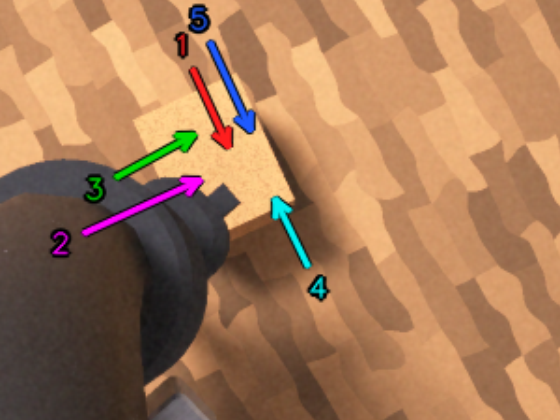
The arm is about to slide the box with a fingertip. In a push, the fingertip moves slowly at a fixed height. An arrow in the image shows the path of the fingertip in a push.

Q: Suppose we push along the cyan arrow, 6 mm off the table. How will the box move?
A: It slides, and turns counterclockwise by about 20° (seen from above).
